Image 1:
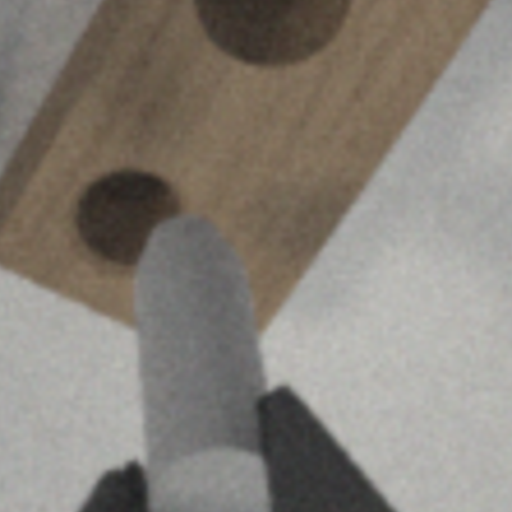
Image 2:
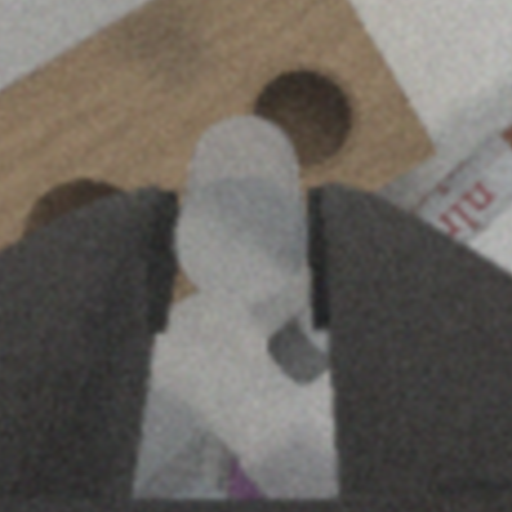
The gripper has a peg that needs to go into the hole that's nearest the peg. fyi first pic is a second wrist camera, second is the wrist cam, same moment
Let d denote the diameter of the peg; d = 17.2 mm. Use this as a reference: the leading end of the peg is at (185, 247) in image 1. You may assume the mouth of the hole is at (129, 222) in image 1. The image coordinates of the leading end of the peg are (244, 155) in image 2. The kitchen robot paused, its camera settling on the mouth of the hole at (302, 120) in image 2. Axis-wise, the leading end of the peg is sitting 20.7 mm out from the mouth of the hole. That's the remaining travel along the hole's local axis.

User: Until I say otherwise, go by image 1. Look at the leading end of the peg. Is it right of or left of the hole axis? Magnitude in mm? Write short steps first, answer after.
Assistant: Tip at (185, 247), hole at (129, 222)
Gap along the axis ≈ 20.7 mm
Pushed straight in, it lands at (177, 186)
Its miss has a component of 51.0 px right
Scale that way ≈ 5.89 px/mm
Offset = 51.0 / 5.89 = 8.7 mm
=> right, 8.7 mm

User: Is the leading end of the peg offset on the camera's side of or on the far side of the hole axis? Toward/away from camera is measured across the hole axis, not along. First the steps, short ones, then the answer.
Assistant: Tip at (185, 247), hole at (129, 222)
Gap along the axis ≈ 20.7 mm
Pushed straight in, it lands at (177, 186)
Its miss has a component of 30.8 px towards the camera
Scale that way ≈ 5.25 px/mm
Offset = 30.8 / 5.25 = 5.9 mm
=> camera's side

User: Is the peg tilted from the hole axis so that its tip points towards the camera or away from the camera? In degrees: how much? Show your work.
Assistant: If it were straight, the peg would be seen about 30° from end-on
It's seen about 32° from end-on
Its tail end leans 32 - 30 = 2° away from the camera, so its tip points towards the camera
=> towards, 2 degrees
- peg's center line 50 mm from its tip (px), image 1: (212, 457)
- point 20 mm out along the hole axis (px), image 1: (133, 283)
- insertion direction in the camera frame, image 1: [-0.03, -0.42, 0.91]
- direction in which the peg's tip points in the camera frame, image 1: [-0.03, -0.46, 0.89]
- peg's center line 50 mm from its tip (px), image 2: (242, 224)
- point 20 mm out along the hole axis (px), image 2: (304, 144)
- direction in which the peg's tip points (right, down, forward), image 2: [-0.02, -0.10, 0.99]
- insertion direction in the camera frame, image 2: [0.00, -0.14, 0.99]
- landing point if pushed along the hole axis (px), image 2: (246, 130)
